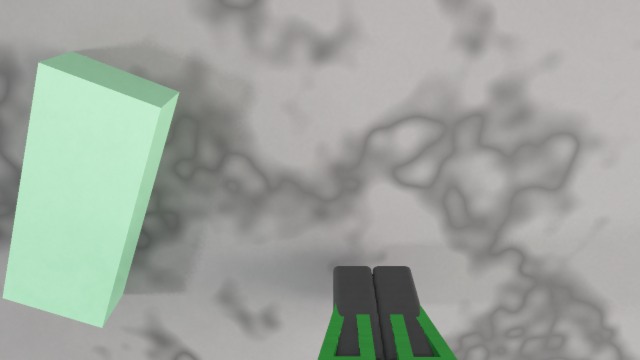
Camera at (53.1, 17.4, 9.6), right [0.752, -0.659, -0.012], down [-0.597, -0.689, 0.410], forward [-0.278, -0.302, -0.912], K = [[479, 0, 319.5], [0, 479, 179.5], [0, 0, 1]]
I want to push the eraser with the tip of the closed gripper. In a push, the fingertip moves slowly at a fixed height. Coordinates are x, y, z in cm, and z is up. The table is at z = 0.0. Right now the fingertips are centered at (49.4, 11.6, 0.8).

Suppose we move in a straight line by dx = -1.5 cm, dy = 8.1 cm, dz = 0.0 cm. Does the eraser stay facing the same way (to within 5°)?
No
